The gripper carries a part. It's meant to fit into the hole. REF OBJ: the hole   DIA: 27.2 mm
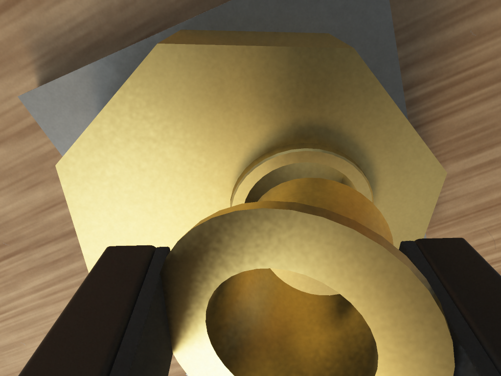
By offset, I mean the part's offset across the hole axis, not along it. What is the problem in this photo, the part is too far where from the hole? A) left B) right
B
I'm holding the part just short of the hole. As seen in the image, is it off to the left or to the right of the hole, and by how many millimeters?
To the right, 1.2 mm
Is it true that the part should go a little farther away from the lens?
Yes
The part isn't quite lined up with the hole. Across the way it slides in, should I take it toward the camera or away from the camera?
away
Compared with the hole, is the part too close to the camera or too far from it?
Too close
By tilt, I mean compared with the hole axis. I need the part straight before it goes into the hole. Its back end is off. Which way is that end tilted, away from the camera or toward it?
Toward the camera.
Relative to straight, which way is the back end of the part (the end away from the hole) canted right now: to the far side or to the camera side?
Camera side
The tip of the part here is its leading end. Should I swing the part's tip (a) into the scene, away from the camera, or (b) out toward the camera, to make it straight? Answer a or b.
b
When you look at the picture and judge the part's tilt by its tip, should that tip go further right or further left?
The tip should go further left.
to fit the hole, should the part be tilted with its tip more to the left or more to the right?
left
